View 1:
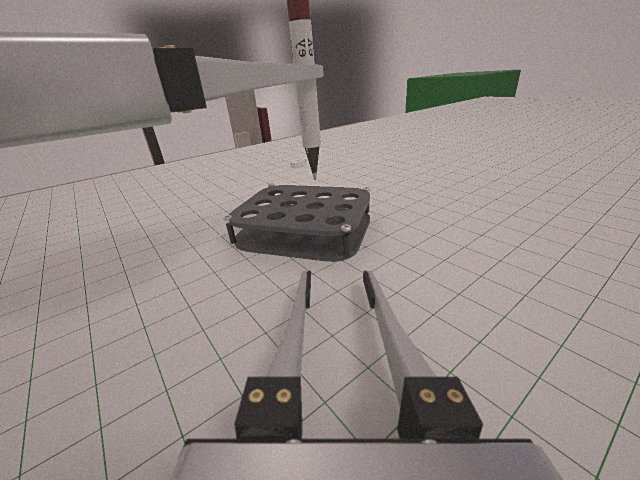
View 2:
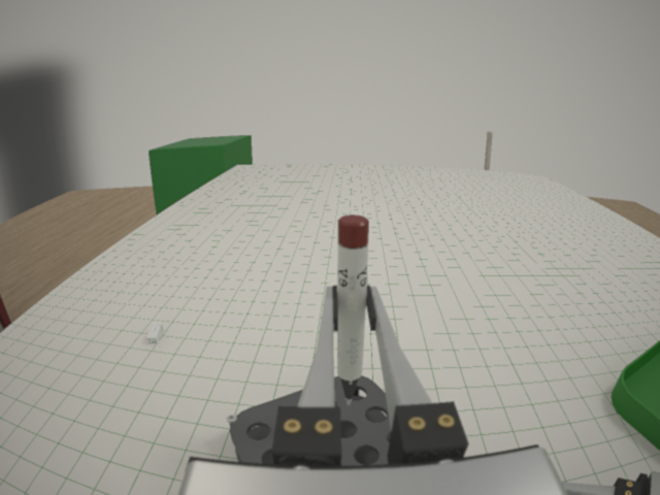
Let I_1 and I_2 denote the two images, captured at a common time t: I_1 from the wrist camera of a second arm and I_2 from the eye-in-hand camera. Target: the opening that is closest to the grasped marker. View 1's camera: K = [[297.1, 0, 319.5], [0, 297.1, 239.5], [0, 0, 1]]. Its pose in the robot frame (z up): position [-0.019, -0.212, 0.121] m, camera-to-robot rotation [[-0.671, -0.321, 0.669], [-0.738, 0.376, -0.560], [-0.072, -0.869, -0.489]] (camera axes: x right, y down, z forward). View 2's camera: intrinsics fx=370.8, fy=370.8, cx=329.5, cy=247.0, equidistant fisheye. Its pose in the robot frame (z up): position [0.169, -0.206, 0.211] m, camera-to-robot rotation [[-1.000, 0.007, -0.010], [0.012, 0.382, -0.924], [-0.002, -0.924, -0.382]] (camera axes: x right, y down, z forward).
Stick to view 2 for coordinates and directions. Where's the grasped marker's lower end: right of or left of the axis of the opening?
Right
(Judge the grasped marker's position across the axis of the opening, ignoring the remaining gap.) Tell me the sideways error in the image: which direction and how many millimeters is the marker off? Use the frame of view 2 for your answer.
Right, 1.7 mm
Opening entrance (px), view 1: (314, 205)
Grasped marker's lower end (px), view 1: (315, 180)
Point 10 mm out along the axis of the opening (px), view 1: (313, 194)
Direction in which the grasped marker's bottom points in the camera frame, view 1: [0.09, 0.87, 0.49]
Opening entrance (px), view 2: (344, 428)
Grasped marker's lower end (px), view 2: (348, 404)
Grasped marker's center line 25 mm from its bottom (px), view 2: (349, 374)
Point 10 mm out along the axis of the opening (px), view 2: (345, 418)
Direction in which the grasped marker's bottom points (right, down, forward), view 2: [0.01, 0.92, 0.39]
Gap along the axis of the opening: 21.5 mm
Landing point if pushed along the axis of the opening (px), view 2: (347, 427)
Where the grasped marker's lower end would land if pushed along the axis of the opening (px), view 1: (317, 205)
